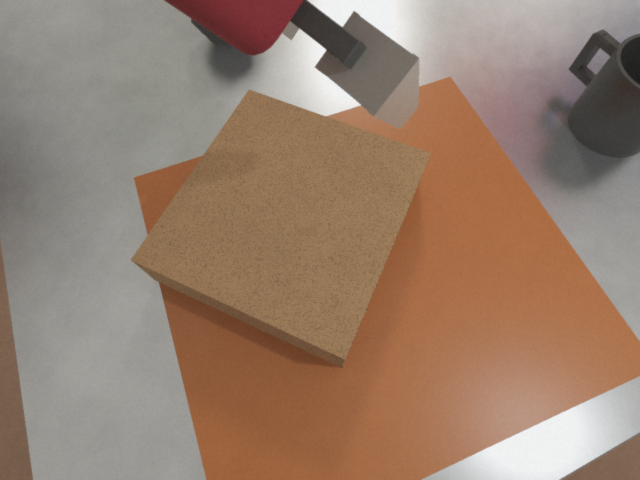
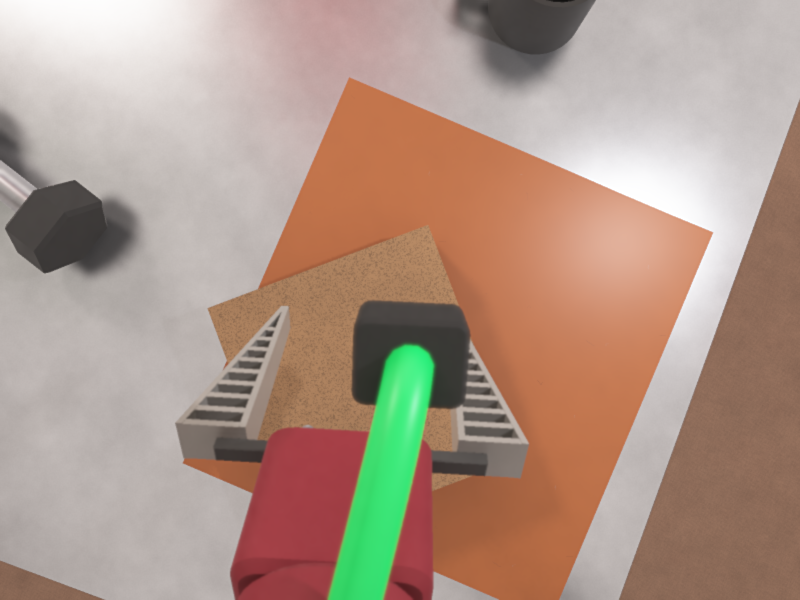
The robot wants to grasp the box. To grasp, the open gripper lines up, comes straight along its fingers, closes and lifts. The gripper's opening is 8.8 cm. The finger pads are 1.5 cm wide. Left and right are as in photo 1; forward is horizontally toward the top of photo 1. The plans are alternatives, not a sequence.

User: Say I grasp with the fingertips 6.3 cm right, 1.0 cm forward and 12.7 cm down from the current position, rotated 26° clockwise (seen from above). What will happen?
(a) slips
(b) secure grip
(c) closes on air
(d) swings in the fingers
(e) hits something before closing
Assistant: a

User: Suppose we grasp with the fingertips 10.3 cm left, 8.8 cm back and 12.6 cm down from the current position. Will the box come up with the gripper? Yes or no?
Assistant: No

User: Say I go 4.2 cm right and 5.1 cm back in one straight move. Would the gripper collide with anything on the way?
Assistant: No.
